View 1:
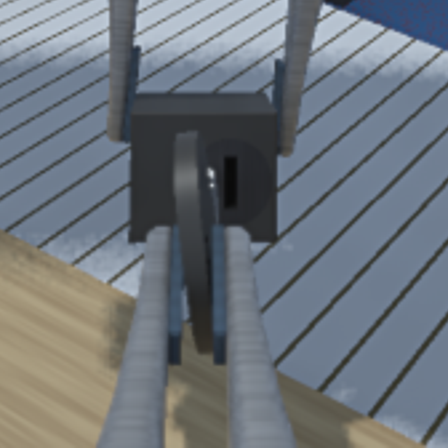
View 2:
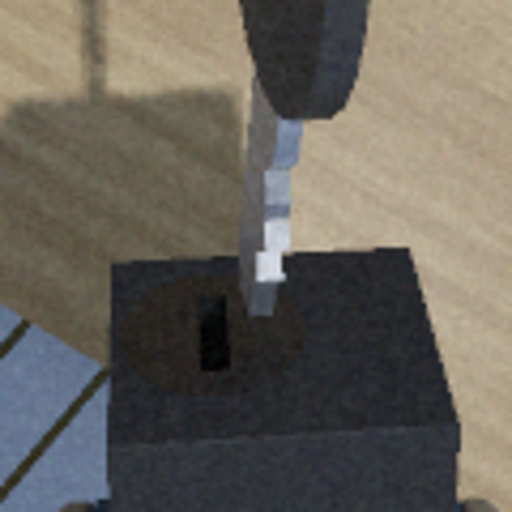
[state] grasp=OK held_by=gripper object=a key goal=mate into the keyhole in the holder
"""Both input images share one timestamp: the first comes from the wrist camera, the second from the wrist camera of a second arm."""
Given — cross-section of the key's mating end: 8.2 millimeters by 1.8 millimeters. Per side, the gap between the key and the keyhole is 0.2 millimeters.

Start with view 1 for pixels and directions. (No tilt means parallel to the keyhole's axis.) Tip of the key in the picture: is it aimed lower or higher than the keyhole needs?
lower
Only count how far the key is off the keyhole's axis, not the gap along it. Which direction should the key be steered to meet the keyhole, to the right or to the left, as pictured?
It should be steered to the right.
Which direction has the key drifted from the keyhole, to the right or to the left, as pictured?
It has drifted to the left.
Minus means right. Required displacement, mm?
-3.4 mm
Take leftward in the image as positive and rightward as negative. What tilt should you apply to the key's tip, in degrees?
4°
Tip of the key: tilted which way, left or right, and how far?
4° to the right
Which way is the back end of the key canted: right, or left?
It's canted left.
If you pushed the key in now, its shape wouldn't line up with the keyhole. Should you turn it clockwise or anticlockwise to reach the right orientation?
Turn it clockwise.
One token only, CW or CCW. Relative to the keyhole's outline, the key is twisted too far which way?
CCW
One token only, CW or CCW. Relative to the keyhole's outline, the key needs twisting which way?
CW
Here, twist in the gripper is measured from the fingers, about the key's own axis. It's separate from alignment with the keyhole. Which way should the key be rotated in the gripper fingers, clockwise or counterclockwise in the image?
Clockwise
